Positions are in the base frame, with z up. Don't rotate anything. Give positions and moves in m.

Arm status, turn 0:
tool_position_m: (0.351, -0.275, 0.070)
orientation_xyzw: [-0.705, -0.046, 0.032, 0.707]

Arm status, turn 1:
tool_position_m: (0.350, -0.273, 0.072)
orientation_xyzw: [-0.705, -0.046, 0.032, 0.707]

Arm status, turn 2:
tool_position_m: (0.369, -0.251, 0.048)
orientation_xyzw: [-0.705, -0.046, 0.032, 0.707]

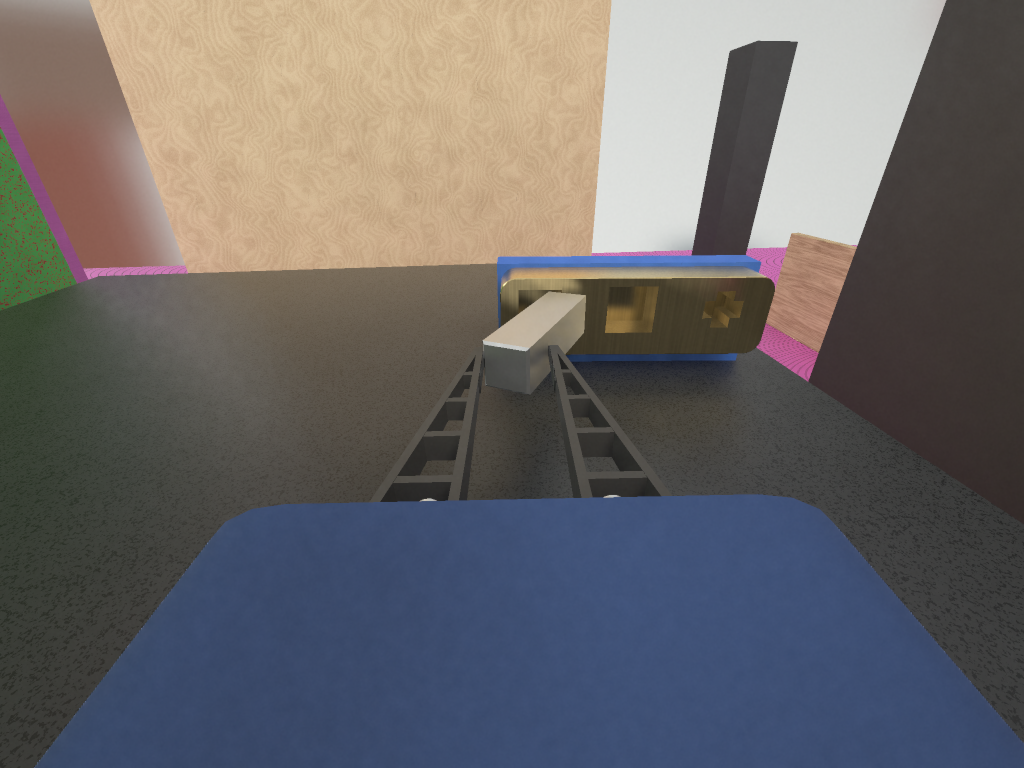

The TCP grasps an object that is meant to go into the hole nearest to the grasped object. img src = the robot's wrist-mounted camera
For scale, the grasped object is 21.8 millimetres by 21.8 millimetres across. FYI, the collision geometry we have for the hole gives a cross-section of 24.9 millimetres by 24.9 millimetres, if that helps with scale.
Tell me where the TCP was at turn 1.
(0.350, -0.273, 0.072)
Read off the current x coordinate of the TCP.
0.369 m
